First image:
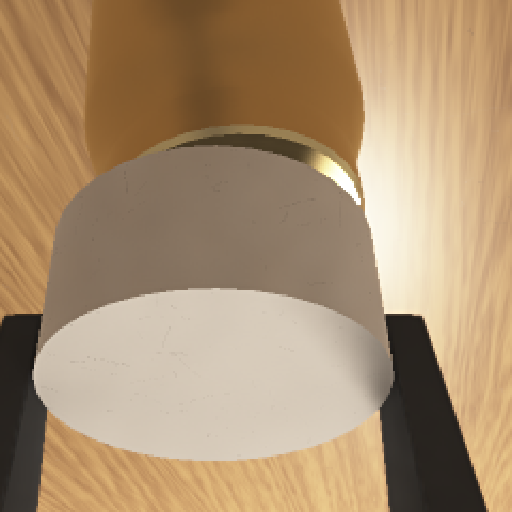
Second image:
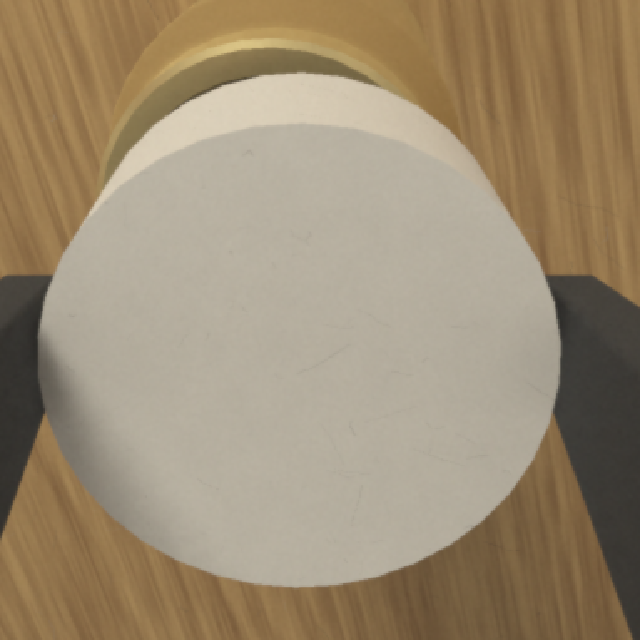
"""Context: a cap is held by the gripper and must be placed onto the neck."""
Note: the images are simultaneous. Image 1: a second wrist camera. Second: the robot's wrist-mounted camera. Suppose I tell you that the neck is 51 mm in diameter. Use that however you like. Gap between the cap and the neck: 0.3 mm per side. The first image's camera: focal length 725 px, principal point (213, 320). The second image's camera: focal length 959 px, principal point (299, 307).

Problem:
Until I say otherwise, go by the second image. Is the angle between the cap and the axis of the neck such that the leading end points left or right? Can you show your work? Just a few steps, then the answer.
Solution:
Leading end at (299, 286)
20 mm back along its center line: (299, 355)
If it were straight, that would be at (290, 355)
The difference has a component of 8.5 px right
At about 8.79 px/mm, that's 8.5 / 8.79 = 1.0 mm
Its tail end leans asin(1.0 / 20) = 3° that way, so its leading end points left
Final answer: left
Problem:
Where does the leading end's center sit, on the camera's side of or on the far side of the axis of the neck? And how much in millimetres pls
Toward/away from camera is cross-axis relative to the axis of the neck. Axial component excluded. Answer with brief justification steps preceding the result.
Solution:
The second image: leading end at (299, 286), neck at (272, 224)
The first image: leading end at (213, 262), neck at (232, 231)
Let g be the gap along the axis, d the offset away from the second image's camera, and s the offset to the right in the second image
s ≈ 5.0 mm
In the second image it looks 7.2 mm out along the axis: 0.34 g + 0.94 d - 0.05 s = 7.2
In the first image it looks 5.2 mm out along the axis: 0.76 g - 0.63 d - 0.16 s = 5.2
Solving: g = 11.1 mm, d = 3.9 mm
Final answer: far side, 3.9 mm
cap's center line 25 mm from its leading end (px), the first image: (213, 386)
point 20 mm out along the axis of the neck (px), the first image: (240, 317)
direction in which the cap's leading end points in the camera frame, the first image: [0.00, -0.83, 0.55]
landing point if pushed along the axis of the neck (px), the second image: (302, 256)
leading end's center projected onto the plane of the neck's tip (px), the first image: (210, 215)
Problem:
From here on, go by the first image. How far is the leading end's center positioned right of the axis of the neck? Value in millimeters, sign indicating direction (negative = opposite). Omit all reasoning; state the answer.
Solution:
-4.0
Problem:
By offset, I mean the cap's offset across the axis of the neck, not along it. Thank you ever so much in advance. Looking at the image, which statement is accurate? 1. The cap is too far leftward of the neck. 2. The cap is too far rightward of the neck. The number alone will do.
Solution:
1
